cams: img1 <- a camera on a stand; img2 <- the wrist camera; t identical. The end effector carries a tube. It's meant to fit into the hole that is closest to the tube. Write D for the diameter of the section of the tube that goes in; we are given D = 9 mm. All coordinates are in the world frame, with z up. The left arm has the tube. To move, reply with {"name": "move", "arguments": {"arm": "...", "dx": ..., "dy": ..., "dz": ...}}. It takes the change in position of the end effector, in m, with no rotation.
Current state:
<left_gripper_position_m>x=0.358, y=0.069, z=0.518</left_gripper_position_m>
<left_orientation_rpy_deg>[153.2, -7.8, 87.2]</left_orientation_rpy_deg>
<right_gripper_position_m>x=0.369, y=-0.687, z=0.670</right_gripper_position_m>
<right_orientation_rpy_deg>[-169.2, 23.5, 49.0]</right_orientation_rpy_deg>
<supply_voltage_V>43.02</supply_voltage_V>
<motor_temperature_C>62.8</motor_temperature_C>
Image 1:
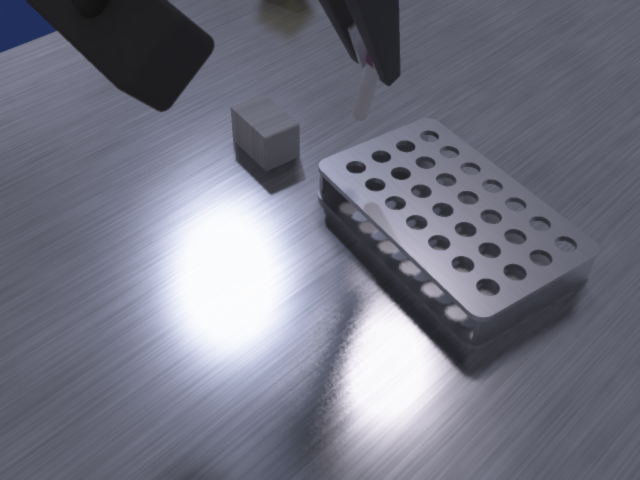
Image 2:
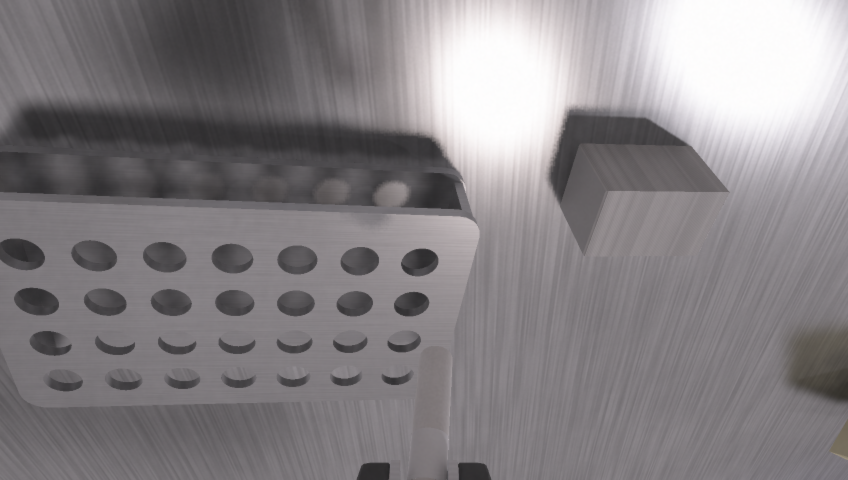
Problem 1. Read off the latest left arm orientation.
[153.2, -7.8, 87.2]

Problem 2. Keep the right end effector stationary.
{"name": "move", "arguments": {"arm": "right", "dx": 0.000, "dy": 0.000, "dz": 0.000}}

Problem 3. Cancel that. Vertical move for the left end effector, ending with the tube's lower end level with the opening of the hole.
{"name": "move", "arguments": {"arm": "left", "dx": 0.000, "dy": 0.000, "dz": -0.038}}
